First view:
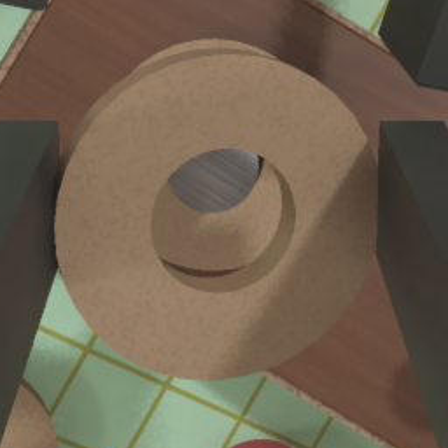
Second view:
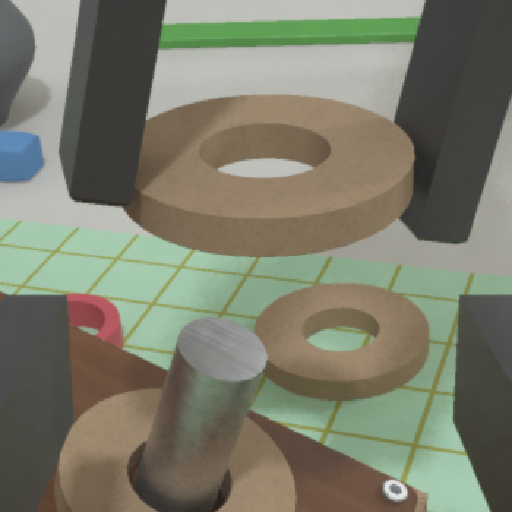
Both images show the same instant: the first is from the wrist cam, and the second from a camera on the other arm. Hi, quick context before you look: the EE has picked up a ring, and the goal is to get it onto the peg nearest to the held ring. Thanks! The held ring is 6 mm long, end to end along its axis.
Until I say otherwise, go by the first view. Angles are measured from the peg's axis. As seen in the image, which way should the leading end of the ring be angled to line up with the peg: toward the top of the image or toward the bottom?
bottom

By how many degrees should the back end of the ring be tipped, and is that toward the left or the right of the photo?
14°, toward the left.

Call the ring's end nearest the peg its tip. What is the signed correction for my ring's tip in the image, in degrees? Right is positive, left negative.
14°

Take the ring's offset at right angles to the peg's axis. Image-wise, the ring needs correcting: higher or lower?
Higher

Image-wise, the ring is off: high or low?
Low

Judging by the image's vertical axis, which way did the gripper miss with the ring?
Down
